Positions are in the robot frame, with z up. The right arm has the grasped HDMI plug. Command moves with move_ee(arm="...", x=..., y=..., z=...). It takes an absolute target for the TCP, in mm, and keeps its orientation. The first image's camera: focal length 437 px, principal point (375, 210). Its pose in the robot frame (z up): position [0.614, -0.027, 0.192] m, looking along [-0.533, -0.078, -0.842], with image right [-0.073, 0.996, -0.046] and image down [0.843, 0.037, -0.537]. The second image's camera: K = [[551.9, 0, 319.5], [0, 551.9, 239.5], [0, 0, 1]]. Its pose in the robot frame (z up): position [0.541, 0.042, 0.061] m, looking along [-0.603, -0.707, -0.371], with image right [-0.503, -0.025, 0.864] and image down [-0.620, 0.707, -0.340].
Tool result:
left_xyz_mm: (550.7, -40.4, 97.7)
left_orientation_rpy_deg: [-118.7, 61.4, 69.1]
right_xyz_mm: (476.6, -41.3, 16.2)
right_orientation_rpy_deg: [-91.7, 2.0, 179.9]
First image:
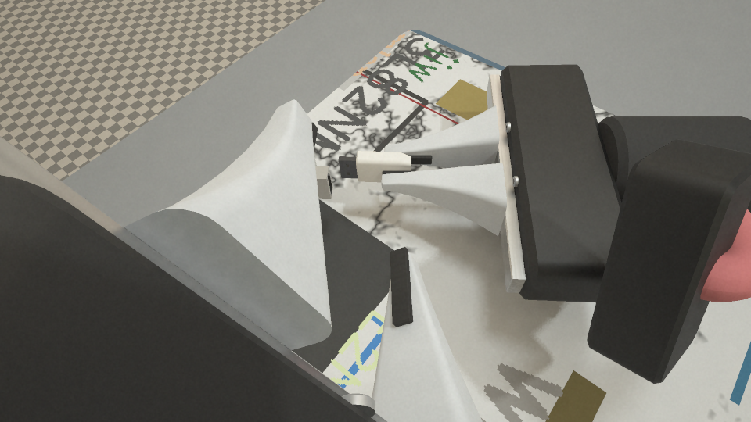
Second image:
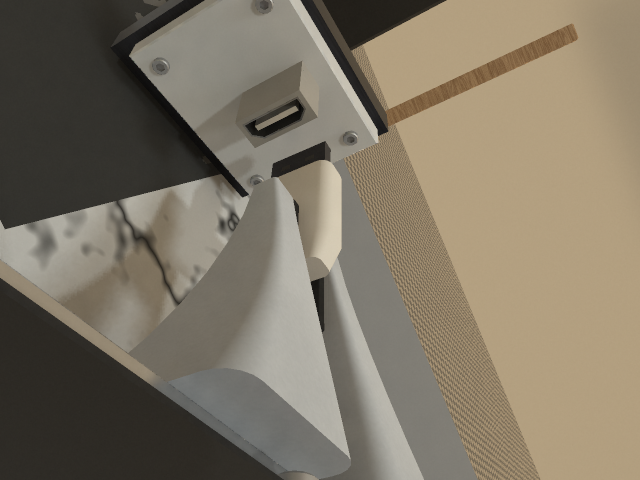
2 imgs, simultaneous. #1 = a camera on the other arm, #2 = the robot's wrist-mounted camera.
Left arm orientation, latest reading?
[-118.7, 61.4, 69.1]

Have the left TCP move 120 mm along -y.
move_ee(arm="left", x=550.7, y=-160.4, z=97.7)
